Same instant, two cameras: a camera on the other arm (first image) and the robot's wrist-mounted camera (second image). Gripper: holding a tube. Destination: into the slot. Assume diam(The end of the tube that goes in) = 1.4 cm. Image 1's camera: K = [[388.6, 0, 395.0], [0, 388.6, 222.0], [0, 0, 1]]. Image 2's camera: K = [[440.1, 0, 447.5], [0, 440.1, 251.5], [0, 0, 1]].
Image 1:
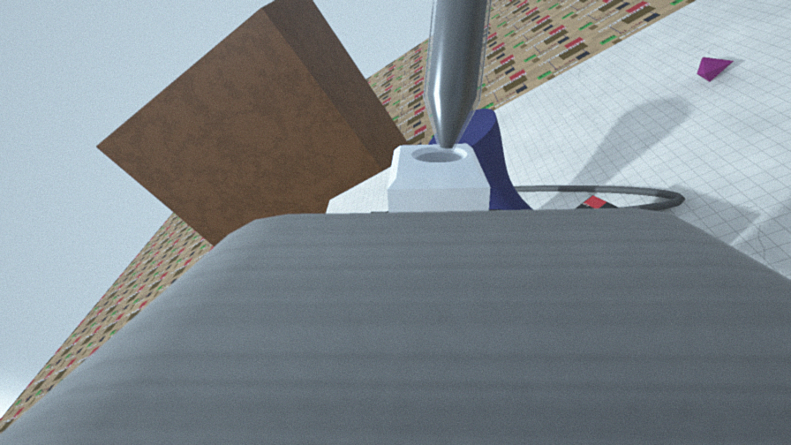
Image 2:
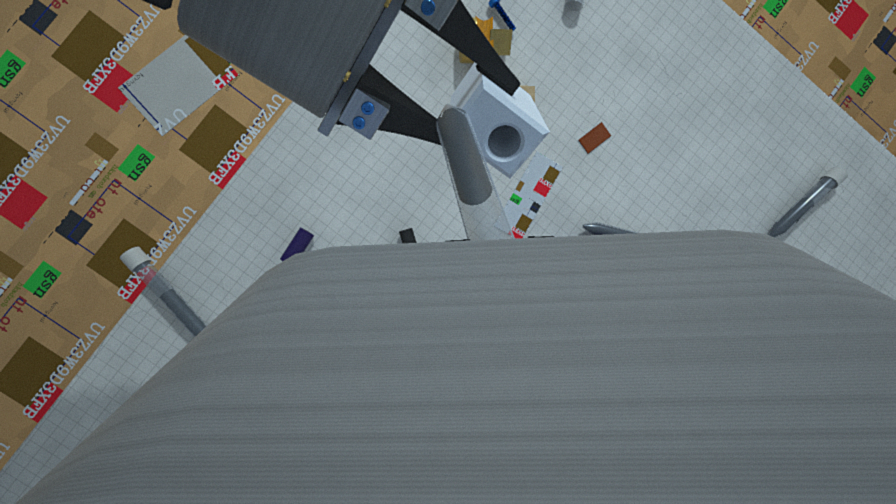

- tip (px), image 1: (446, 151)
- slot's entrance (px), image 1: (438, 153)
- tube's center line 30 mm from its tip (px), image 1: (459, 25)
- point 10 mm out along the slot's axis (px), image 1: (439, 123)
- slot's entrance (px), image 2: (504, 142)
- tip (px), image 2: (447, 107)
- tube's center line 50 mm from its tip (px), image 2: (471, 181)
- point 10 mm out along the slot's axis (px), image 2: (506, 149)
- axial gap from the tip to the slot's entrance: 10 mm
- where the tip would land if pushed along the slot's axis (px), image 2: (448, 101)
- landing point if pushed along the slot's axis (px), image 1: (445, 189)
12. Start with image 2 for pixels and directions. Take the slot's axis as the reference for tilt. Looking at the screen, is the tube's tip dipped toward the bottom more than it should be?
No
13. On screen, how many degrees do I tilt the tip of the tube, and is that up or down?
17°, down
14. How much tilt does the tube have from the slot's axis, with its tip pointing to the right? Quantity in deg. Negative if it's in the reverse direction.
-12
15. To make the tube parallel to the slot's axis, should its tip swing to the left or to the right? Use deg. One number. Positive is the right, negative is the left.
12
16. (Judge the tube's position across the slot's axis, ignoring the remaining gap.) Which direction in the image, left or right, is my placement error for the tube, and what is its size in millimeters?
Left, 26 mm
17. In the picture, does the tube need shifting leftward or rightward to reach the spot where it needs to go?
It needs shifting rightward.
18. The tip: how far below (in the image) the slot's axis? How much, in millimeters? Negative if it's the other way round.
-18
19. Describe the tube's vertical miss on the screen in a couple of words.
Too far up
